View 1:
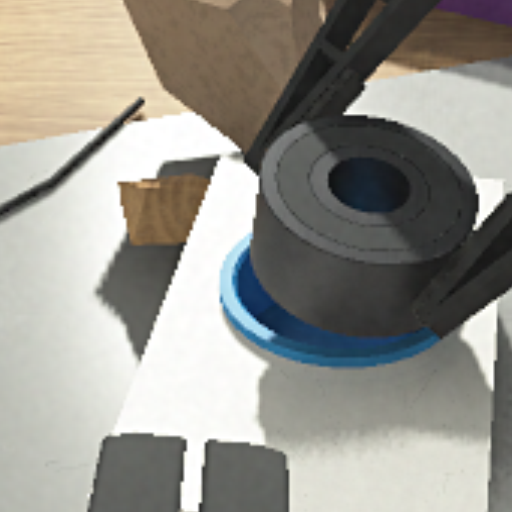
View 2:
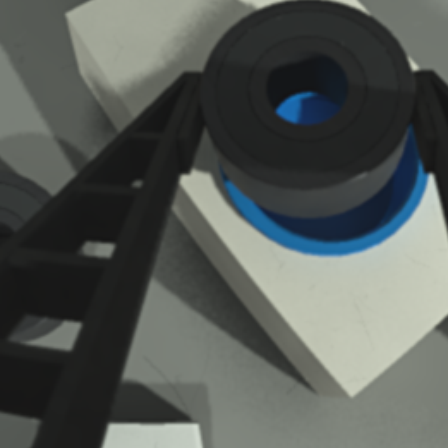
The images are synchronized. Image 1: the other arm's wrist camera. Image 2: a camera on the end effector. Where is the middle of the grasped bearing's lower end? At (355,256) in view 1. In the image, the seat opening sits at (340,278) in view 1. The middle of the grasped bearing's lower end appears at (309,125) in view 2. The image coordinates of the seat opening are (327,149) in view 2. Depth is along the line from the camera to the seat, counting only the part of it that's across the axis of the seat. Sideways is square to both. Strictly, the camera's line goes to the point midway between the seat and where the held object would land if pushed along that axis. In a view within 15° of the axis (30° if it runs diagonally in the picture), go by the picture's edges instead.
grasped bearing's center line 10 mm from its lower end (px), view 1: (362,219)
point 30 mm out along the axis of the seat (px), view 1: (343,150)
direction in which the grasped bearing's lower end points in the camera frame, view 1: [-0.09, 0.82, 0.57]
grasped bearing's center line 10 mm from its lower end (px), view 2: (308,106)
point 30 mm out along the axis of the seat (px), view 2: (358,96)
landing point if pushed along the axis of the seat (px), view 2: (301,140)
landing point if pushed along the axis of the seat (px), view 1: (354,295)
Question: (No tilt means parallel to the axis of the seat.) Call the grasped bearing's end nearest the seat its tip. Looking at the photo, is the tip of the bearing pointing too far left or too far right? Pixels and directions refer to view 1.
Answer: It's pointing too far left.
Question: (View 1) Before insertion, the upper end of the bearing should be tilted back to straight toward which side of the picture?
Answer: Left
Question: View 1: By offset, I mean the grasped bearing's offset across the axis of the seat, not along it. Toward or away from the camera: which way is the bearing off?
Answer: Toward the camera
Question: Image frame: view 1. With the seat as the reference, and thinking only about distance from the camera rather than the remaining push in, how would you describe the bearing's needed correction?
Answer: Further from the camera
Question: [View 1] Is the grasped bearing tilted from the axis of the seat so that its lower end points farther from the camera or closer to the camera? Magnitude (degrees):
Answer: 9 degrees farther
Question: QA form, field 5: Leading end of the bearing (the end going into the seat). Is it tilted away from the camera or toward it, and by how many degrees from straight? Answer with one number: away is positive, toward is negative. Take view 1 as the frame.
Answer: 9°
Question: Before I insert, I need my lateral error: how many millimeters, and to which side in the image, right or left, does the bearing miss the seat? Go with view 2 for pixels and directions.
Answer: 6 mm, left
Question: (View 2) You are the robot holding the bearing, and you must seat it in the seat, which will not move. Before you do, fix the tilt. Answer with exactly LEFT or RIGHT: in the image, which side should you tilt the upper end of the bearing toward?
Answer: RIGHT
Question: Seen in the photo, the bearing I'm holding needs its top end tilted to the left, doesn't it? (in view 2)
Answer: No
